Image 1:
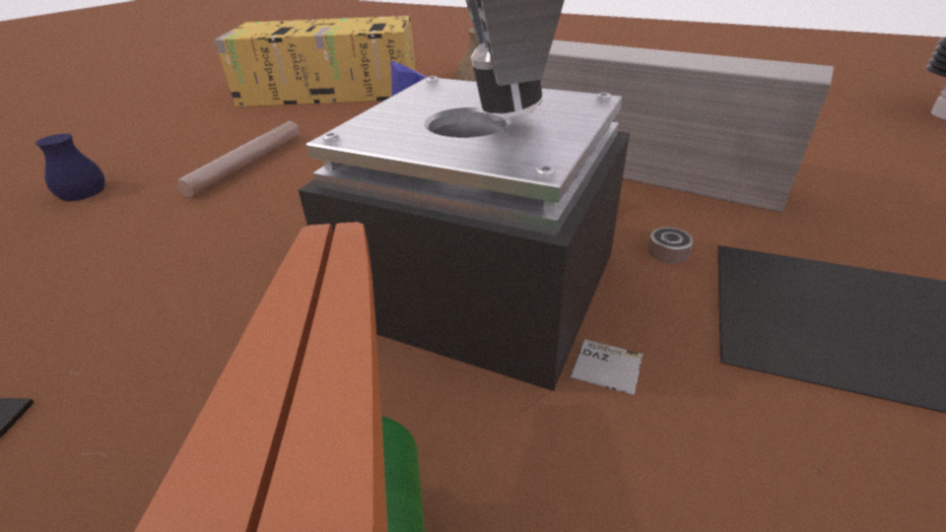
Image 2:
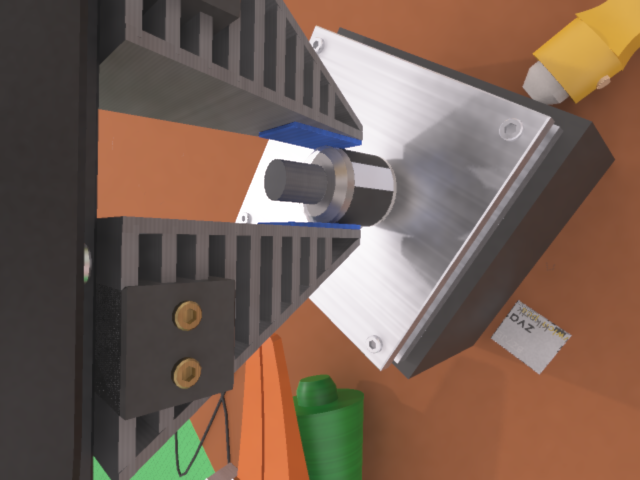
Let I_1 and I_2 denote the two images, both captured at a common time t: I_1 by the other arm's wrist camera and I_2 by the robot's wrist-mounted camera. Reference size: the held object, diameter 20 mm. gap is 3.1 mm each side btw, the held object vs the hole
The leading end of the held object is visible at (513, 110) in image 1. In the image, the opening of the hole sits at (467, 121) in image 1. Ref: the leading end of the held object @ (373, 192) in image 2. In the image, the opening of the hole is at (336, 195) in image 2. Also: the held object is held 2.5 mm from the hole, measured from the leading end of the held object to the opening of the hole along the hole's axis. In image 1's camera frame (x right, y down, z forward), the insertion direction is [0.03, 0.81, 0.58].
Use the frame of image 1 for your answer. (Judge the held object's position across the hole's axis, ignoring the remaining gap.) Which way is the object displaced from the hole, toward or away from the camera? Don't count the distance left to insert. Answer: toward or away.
away
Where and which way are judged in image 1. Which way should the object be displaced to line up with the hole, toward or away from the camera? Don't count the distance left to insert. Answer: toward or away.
toward
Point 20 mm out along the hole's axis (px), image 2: (291, 188)
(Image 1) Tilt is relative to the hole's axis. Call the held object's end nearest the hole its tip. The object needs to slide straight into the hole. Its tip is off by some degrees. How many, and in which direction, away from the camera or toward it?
2 degrees, away from the camera.
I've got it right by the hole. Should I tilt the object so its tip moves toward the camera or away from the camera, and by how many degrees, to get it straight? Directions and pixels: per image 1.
Tip toward the camera, 2°
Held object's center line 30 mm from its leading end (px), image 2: (286, 181)
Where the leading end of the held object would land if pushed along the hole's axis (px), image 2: (378, 192)
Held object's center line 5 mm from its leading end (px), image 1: (510, 95)
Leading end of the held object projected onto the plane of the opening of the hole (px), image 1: (513, 117)
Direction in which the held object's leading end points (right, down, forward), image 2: [0.80, 0.01, 0.60]
